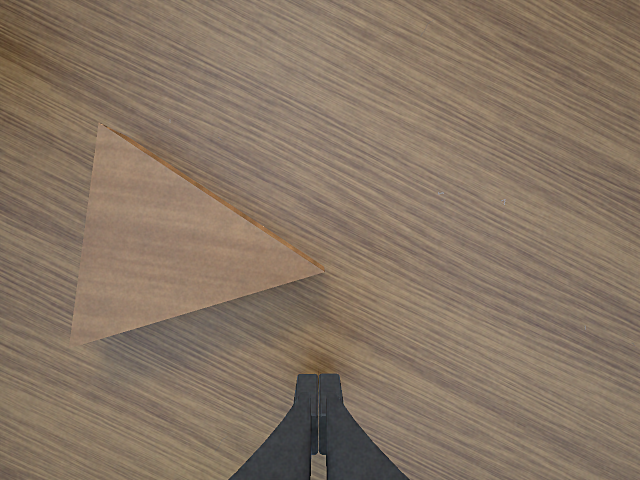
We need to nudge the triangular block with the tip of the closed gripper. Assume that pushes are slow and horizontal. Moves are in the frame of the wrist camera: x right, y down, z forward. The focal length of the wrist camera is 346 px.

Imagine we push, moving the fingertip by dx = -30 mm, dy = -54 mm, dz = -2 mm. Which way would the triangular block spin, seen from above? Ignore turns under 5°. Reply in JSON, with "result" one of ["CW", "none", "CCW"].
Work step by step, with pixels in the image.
The push goes from (318, 389) to (237, 246).
In the image, it goes mostly up.
The center of mass is at (175, 247). Projected to the push's height, it's at (180, 246).
The push's line passes right of the center of mass.
Pushing up, right of the center of mass, turns it counterclockwise.
Answer: {"result": "CCW"}

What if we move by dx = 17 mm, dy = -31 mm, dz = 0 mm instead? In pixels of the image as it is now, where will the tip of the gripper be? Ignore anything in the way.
(363, 308)

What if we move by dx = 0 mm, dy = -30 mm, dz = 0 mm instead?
(318, 311)

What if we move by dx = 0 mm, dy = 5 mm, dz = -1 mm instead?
(318, 405)

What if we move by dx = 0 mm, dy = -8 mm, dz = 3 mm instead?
(318, 365)
